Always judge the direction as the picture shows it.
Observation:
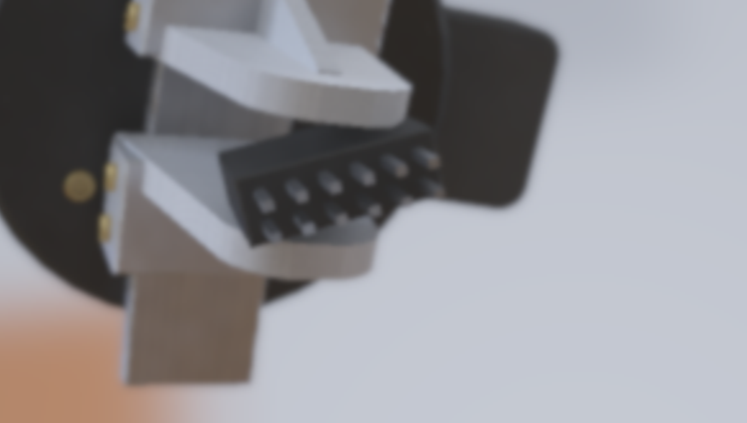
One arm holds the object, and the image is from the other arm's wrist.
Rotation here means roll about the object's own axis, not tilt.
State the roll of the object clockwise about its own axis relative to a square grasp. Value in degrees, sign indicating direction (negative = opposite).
-21
